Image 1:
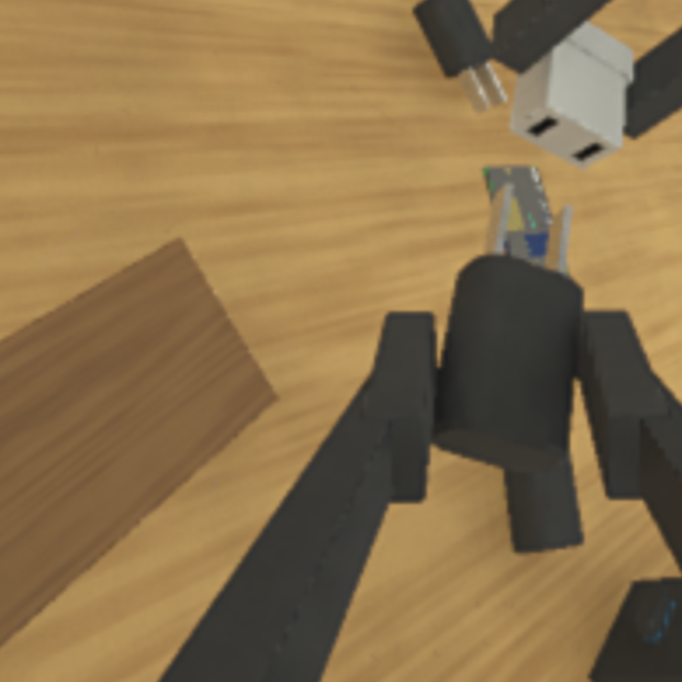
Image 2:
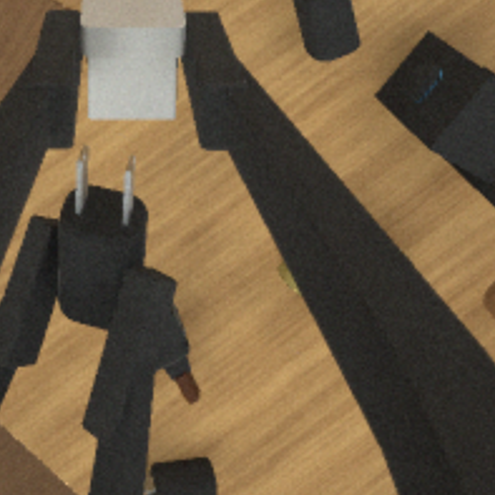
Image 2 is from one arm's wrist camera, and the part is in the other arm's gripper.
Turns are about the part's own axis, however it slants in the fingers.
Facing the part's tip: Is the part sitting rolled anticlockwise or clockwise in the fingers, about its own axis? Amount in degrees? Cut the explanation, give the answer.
Anticlockwise, 23 degrees

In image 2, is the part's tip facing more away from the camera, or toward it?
Toward

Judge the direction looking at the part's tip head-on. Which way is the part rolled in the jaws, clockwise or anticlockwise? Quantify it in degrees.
Anticlockwise, 23 degrees
